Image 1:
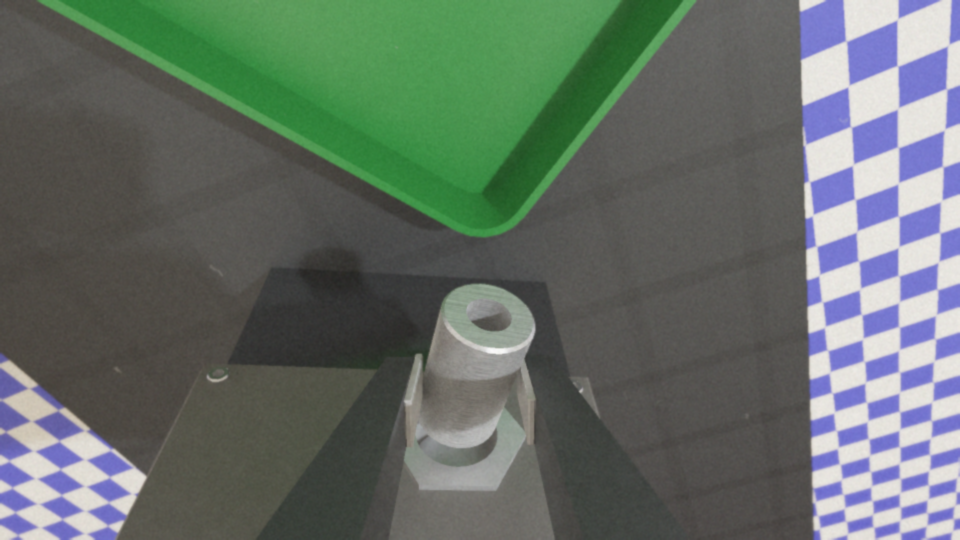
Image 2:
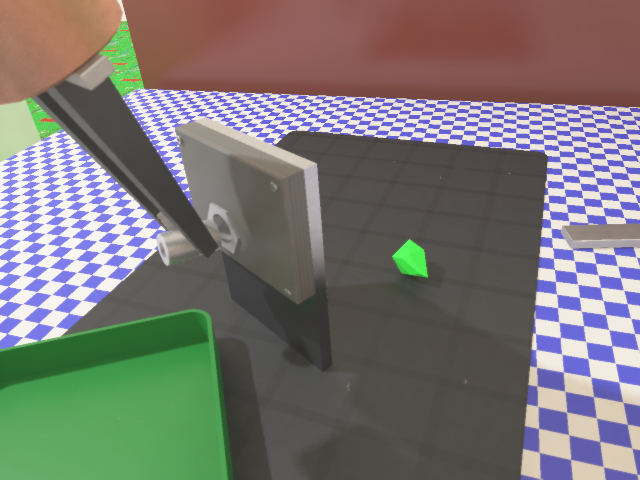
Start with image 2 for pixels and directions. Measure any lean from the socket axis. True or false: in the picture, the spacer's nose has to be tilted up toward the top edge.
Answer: True
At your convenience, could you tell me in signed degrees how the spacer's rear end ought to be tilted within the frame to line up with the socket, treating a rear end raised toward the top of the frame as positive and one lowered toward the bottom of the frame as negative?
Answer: -8°
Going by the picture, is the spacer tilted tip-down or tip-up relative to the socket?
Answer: tip-down
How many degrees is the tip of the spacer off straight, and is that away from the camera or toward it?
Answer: 3°, toward the camera
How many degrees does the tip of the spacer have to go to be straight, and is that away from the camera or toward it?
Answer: 3°, away from the camera
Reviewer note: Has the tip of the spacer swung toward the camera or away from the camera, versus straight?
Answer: The tip has swung 3° toward the camera.
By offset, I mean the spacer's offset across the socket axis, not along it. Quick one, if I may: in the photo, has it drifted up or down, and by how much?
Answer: Down, 1 mm
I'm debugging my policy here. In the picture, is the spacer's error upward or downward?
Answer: Downward
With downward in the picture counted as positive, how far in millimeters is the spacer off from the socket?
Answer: +1 mm
